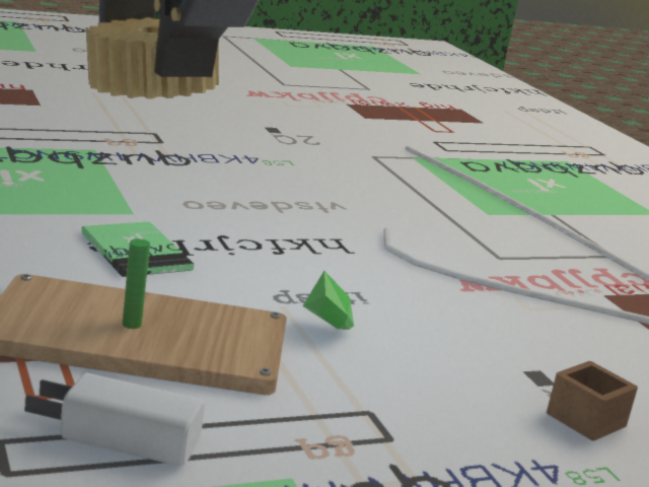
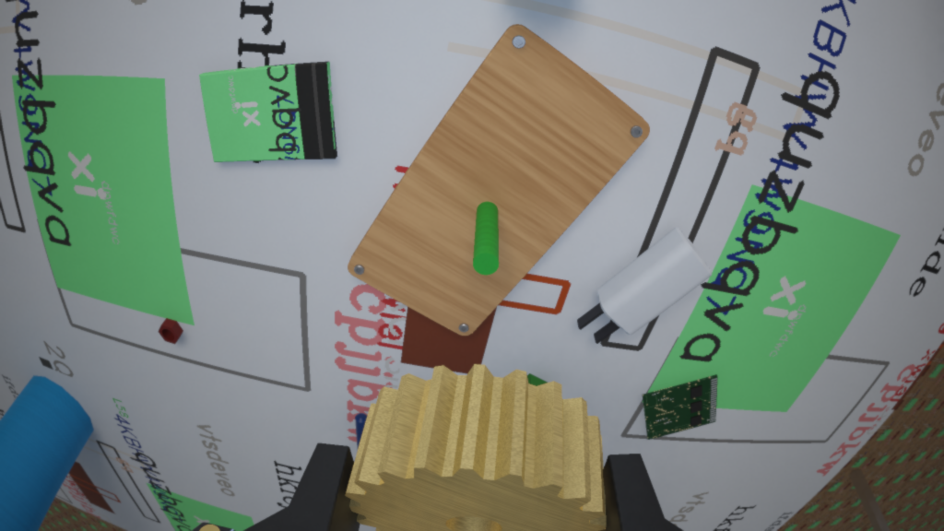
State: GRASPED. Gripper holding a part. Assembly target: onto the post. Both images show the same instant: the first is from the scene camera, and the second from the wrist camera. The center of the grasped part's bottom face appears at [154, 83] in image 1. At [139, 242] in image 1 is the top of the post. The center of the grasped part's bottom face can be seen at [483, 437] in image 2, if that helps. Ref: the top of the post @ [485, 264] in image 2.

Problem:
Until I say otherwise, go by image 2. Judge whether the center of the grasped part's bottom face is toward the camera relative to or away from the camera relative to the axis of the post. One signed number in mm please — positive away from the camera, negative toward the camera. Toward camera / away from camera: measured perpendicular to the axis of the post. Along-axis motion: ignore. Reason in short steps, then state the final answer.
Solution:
Image 2: leading end at [483, 437], post at [485, 264]
Image 1: leading end at [154, 83], post at [139, 242]
Let g be the gap along the axis, d the offset away from image 2's camera, and s the offset to the right in image 2
s ≈ 0.7 mm
In image 2 it looks 38.5 mm out along the axis: 0.54 g + 0.84 d = 38.5
In image 1 it looks 64.3 mm out along the axis: 0.92 g - 0.16 d - 0.35 s = 64.3
Solving: g = 70.3 mm, d = 0.7 mm
So: 0.7
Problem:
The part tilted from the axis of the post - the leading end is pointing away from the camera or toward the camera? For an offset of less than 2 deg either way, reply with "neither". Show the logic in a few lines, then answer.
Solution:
If it were straight, the part would be seen about 53° from end-on
It's seen about 59° from end-on
Its back end leans 59 - 53 = 6° away from the camera, so its leading end points toward the camera
So: Toward
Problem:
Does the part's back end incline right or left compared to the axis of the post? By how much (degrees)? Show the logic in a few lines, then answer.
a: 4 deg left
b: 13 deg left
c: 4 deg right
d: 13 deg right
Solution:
Leading end at [483, 437]
20 mm back along its center line: [474, 520]
If it were straight, that would be at [481, 516]
The difference has a component of 6.8 px left
At about 5.08 px/mm, that's 6.8 / 5.08 = 1.3 mm
Its back end leans asin(1.3 / 20) = 4° that way, so its leading end points right
So: a
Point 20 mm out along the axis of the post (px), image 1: [144, 198]
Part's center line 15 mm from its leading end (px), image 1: [153, 45]
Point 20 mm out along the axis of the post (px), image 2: [484, 300]
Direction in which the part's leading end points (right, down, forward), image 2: [0.10, -0.62, 0.78]
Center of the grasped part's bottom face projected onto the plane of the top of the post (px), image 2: [487, 266]
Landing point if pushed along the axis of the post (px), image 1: [139, 243]
